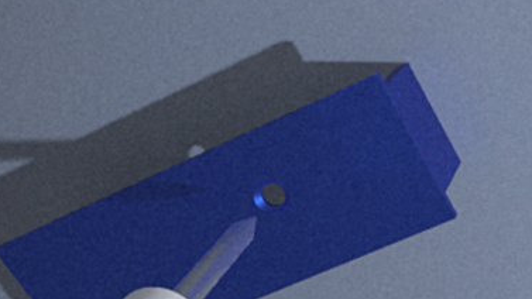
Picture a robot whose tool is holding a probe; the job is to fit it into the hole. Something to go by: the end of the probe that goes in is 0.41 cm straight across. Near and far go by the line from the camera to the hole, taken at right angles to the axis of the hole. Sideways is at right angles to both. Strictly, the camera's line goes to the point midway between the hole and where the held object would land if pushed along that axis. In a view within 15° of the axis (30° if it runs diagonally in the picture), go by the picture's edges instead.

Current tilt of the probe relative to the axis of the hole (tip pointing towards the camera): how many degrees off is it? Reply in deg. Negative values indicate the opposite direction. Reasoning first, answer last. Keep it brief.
If it were straight, the probe would be seen about 33° from end-on
It's seen about 32° from end-on
Its rear end leans 33 - 32 = 1° towards the camera, so its tip points away from the camera
So: -1

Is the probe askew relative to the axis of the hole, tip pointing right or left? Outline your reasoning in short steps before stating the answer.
Tip at [254, 218]
20 mm back along its center line: [209, 269]
If it were straight, that would be at [204, 269]
The difference has a component of 3.5 px right
At about 6.55 px/mm, that's 3.5 / 6.55 = 0.5 mm
Its rear end leans asin(0.5 / 20) = 1° that way, so its tip points left
So: left

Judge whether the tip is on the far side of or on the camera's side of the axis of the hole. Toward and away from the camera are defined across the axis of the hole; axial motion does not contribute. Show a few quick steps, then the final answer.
Tip at [254, 218], hole at [271, 197]
Gap along the axis ≈ 13.8 mm
Pushed straight in, it lands at [282, 188]
Its miss has a component of 13.8 px towards the camera
Scale that way ≈ 4.54 px/mm
Offset = 13.8 / 4.54 = 3.0 mm
So: camera's side

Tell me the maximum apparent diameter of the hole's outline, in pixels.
26

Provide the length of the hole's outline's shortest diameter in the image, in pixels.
22

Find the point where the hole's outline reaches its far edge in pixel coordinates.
[263, 205]

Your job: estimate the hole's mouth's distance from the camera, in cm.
18.5 cm
